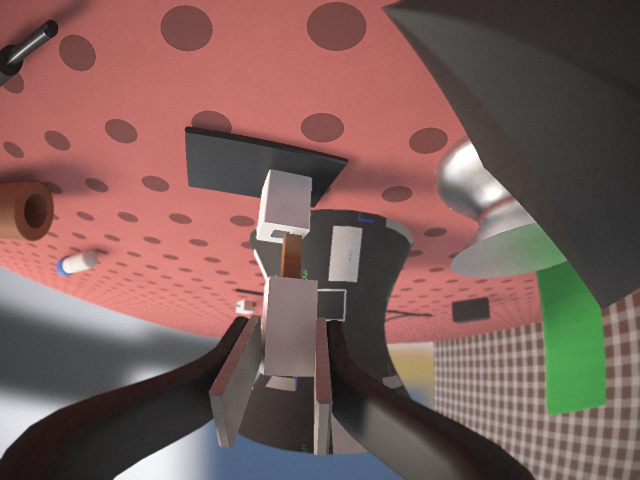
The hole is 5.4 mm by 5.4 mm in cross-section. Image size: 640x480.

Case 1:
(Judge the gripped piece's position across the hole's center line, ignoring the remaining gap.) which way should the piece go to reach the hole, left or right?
left

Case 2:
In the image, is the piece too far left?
No
